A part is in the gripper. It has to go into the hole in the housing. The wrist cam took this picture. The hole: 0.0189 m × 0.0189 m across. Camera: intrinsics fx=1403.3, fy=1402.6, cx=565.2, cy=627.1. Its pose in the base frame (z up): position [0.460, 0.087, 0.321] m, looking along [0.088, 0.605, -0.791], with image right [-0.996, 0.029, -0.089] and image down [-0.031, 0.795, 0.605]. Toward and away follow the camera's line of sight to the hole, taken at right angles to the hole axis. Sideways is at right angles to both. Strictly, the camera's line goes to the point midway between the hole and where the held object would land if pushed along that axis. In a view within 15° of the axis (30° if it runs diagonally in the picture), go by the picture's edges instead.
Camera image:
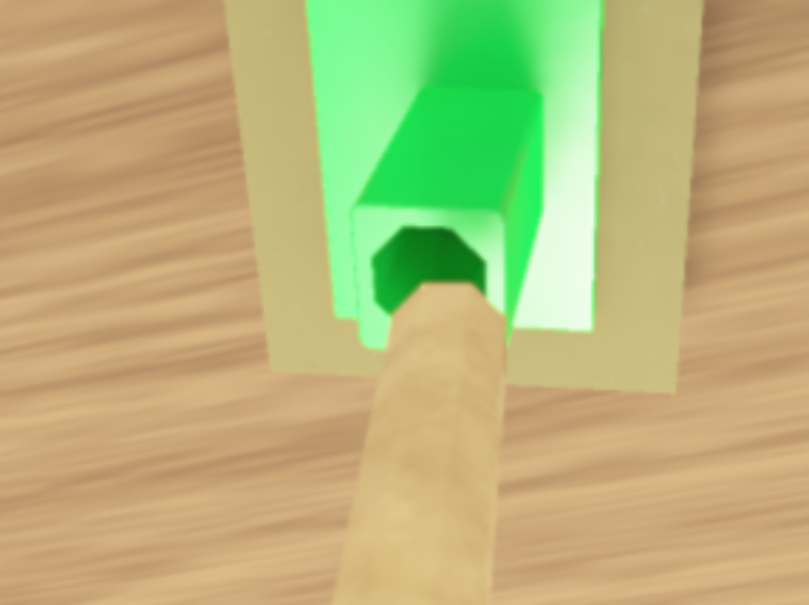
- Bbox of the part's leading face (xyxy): [392, 284, 506, 386]
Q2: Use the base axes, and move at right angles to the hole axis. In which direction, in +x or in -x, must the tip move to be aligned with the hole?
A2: +x
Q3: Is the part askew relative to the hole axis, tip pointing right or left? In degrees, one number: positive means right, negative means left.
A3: -5.5
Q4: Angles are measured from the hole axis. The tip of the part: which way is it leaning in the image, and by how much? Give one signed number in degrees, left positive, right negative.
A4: 5.5°
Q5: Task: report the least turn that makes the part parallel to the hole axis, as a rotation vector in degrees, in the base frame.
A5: [2, 5, 0]
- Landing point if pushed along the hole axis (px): (473, 268)
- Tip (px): (449, 336)
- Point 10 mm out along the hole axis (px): (419, 308)
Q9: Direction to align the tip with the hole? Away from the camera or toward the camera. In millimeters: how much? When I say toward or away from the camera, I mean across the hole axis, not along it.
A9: 5 mm away
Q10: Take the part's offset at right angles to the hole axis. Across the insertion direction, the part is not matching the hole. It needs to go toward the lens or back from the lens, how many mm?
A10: Back from the lens, 5 mm.
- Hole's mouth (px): (429, 282)
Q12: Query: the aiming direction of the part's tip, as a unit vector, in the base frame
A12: [0.09, -0.04, -1.00]
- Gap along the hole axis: 25 mm
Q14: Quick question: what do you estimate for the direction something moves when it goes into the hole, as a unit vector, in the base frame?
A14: [0.00, 0.00, -1.00]
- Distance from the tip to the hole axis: 8 mm
